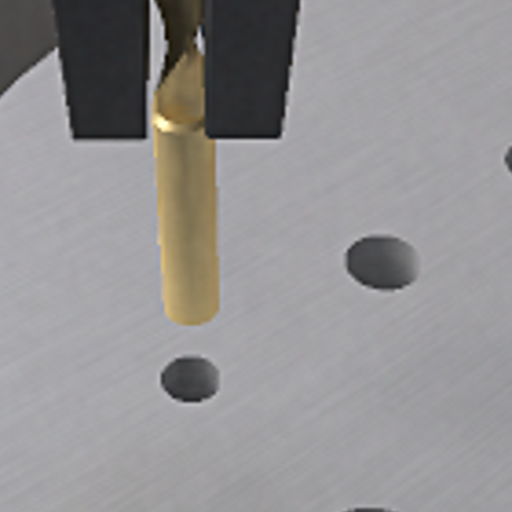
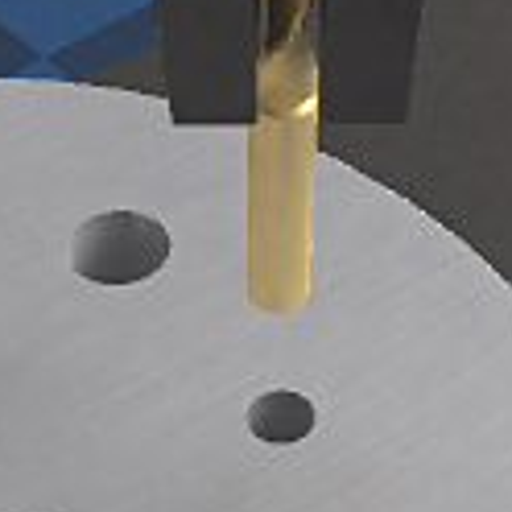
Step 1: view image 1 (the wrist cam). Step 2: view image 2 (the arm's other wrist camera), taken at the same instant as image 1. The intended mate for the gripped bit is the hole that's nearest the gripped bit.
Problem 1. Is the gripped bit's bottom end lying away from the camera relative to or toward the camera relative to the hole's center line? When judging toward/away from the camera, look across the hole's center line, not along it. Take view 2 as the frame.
Away
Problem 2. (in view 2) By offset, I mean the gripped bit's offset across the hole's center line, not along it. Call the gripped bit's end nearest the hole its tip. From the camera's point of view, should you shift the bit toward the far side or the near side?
The near side
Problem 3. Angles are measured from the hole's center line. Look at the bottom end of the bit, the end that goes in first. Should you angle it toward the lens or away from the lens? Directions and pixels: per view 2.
toward
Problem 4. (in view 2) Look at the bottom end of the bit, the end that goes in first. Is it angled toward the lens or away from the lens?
away
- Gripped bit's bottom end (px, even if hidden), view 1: (192, 310)
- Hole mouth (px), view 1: (191, 379)
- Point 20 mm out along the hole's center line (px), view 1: (190, 268)
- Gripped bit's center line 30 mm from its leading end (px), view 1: (182, 96)
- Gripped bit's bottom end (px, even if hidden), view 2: (277, 293)
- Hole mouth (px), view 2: (280, 417)
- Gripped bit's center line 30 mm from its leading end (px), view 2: (283, 76)
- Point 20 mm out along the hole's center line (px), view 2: (278, 292)
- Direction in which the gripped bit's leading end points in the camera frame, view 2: [-0.04, 0.78, 0.63]
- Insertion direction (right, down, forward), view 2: [-0.01, 0.81, 0.58]
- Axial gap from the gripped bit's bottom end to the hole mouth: 16.4 mm
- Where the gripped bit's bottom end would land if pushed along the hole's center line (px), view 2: (280, 394)
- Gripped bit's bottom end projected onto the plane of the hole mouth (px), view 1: (192, 399)
